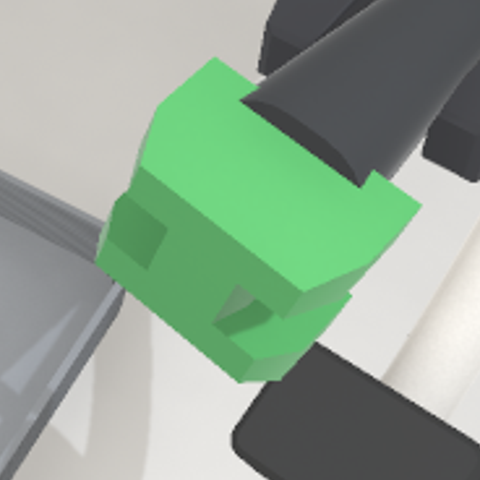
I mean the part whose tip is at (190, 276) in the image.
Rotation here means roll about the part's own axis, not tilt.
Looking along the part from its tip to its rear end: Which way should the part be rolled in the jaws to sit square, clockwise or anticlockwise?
anticlockwise
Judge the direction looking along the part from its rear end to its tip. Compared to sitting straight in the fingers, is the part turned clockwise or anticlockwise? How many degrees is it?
anticlockwise, 13°
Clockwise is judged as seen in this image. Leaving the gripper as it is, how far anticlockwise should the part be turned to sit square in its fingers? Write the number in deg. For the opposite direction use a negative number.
13
